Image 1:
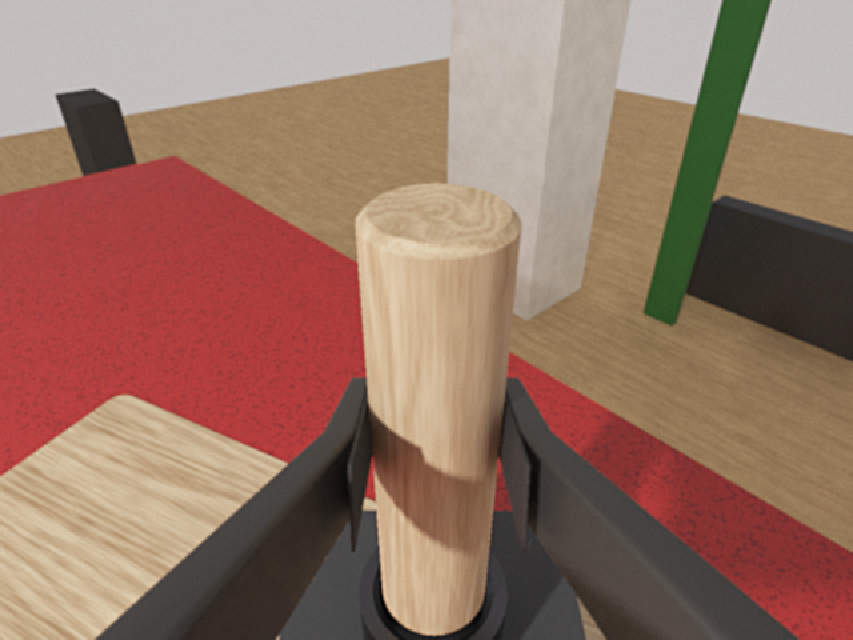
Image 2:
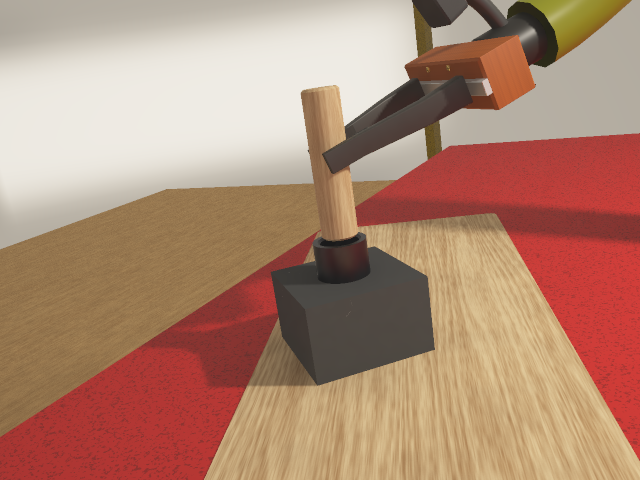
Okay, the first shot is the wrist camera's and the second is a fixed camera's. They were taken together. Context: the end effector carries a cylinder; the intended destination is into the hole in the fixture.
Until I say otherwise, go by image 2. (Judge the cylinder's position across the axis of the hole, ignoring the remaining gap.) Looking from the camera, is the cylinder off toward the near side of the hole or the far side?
Far side

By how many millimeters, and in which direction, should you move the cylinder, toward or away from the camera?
0.7 mm toward the camera

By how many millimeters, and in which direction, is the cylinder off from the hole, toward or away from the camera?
0.7 mm away from the camera

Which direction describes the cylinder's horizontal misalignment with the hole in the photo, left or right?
Right

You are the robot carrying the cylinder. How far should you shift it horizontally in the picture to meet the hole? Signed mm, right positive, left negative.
-1.3 mm

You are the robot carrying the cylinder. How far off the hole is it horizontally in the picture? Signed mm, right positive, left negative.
+1.3 mm
